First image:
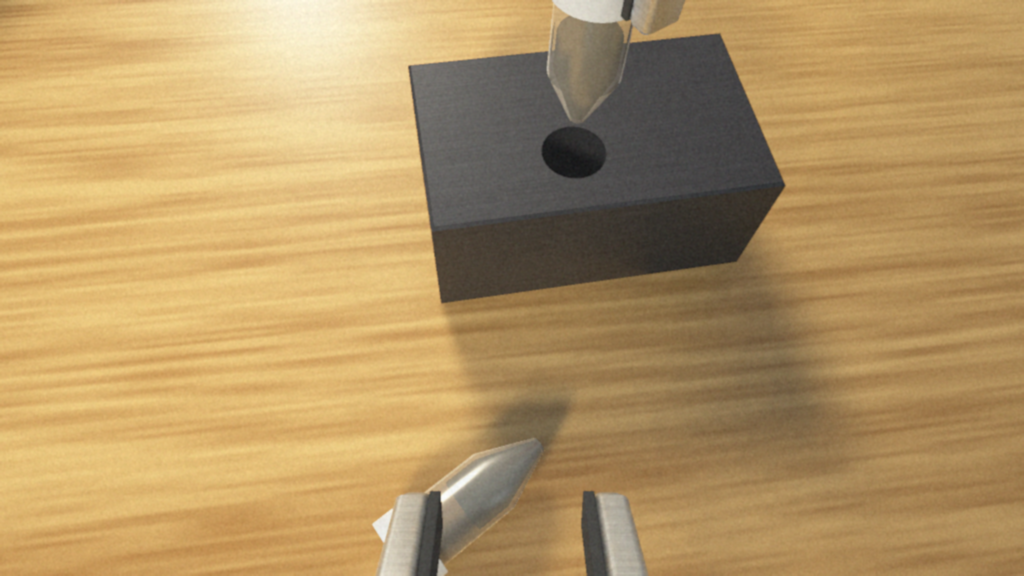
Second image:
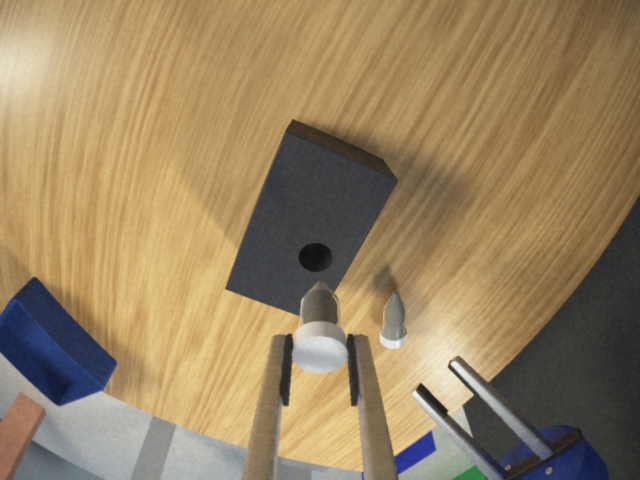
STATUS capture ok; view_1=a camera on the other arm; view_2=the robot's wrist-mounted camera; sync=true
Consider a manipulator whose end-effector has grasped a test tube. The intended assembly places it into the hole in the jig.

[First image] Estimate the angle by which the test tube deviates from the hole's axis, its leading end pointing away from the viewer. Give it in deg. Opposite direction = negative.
0
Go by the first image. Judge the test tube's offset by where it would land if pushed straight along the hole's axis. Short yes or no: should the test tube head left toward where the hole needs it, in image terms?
No
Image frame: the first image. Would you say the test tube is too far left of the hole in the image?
Yes
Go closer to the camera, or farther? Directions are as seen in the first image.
Farther.
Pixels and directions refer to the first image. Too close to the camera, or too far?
Too close.
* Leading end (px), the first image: [577, 116]
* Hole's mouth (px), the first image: [573, 152]
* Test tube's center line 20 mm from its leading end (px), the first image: [587, 53]
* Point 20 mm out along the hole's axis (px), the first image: [583, 99]
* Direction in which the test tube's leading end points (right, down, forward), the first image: [-0.03, 0.47, 0.88]
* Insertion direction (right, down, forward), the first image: [-0.03, 0.46, 0.89]
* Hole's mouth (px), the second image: [315, 257]
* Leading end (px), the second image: [320, 284]
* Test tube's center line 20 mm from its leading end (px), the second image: [320, 312]
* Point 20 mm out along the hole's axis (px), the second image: [315, 280]
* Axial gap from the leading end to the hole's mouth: 19 mm
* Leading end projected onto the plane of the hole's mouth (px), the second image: [320, 263]
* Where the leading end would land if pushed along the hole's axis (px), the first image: [569, 164]
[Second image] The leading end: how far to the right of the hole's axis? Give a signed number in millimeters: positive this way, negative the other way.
3
